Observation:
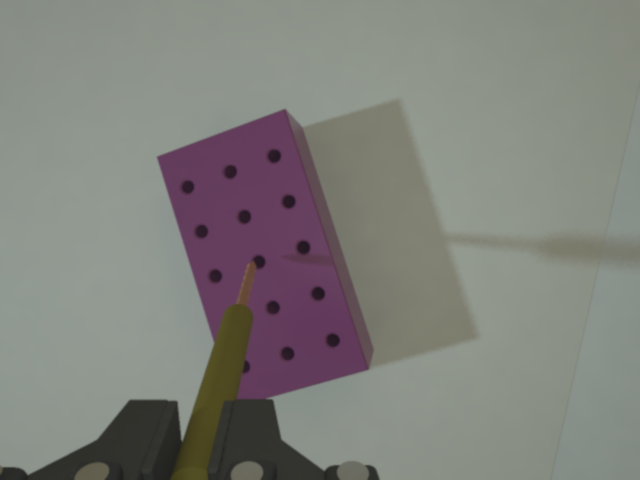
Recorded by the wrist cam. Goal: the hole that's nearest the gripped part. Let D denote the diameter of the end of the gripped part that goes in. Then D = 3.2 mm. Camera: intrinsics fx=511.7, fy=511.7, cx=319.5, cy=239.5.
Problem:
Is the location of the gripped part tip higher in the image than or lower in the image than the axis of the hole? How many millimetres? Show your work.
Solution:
Tip at [253, 261], hole at [258, 262]
Gap along the axis ≈ 6.7 mm
Pushed straight in, it lands at [258, 260]
Its miss has a component of 1.4 px up in the image
Scale that way ≈ 2.75 px/mm
Offset = 1.4 / 2.75 = 0.5 mm
So: Higher, 0.5 mm

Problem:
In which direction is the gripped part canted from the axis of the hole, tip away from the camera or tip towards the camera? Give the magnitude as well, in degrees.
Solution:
Away, 6°

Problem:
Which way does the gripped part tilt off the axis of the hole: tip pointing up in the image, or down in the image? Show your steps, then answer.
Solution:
Tip at [253, 261]
50 mm back along its center line: [233, 336]
If it were straight, that would be at [196, 271]
The difference has a component of 71.5 px down in the image
At about 3.91 px/mm, that's 71.5 / 3.91 = 18.3 mm
Its rear end leans asin(18.3 / 50) = 21° that way, so its tip points up in the image
So: Up

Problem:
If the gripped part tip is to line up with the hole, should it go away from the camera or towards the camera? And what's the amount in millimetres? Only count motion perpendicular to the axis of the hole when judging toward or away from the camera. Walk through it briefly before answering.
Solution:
Tip at [253, 261], hole at [258, 262]
Gap along the axis ≈ 6.7 mm
Pushed straight in, it lands at [258, 260]
Its miss has a component of 0.3 px towards the camera
Scale that way ≈ 2.66 px/mm
Offset = 0.3 / 2.66 = 0.1 mm
So: Away, 0.1 mm

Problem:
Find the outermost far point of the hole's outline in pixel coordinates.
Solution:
[252, 263]

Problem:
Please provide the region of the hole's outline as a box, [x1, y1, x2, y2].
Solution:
[252, 255, 264, 268]

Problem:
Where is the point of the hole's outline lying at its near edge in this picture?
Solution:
[264, 260]

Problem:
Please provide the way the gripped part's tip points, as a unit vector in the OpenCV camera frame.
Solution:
[-0.02, -0.35, 0.94]

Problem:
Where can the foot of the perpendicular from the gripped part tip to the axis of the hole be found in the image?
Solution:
[253, 263]
